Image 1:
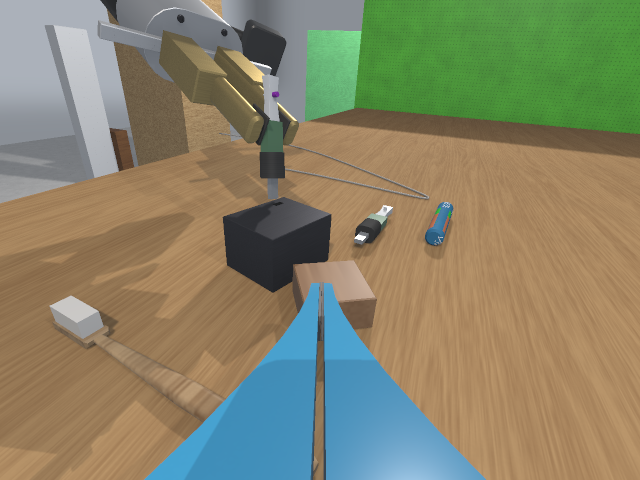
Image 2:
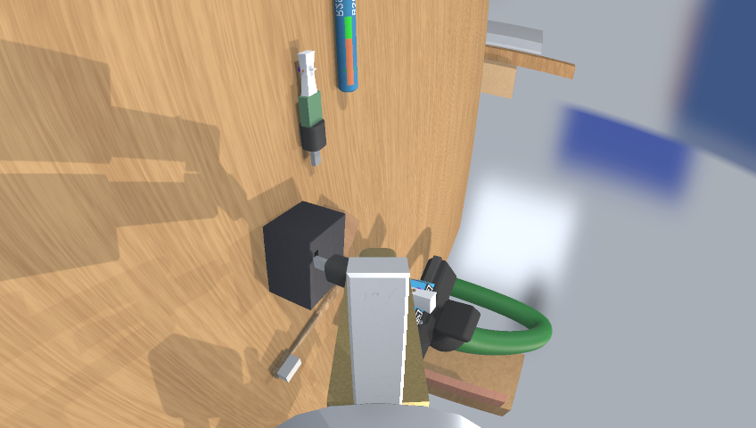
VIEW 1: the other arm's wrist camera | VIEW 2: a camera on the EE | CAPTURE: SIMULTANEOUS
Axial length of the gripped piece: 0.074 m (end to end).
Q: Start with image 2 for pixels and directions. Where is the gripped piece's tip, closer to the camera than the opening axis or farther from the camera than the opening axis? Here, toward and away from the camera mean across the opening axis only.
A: Closer
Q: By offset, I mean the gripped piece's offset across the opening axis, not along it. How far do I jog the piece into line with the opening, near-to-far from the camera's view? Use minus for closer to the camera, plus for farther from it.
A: +3 mm
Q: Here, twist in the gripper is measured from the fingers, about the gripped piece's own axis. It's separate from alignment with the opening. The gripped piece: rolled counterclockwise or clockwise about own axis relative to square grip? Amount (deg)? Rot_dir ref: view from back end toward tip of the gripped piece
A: Unclear from this view: somewhere between 28 deg clockwise and 14 deg counterclockwise. A closer look or another angle would help.
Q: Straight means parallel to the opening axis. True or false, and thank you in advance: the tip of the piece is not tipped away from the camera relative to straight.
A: False
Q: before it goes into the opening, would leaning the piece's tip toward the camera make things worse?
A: no
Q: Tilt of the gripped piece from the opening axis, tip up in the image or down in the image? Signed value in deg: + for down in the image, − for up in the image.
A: 0
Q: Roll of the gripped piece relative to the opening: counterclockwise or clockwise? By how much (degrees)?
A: Unclear from this view: somewhere between 28 deg clockwise and 14 deg counterclockwise. I'd look again from closer, or from another side.
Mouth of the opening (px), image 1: x=278, y=203
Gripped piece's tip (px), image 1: x=273, y=198
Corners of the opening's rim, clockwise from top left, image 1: x=272, y=204, x=279, y=201, x=283, y=203, x=276, y=205
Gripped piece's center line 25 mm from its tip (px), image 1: x=272, y=160
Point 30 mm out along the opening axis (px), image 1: x=277, y=158
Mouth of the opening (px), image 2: x=316, y=256
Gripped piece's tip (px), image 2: x=315, y=261
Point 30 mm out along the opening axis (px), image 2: x=362, y=272
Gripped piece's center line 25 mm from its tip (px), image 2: x=349, y=274
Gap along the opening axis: 2 mm
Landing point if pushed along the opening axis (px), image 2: x=312, y=260
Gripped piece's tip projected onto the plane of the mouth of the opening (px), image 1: x=273, y=202
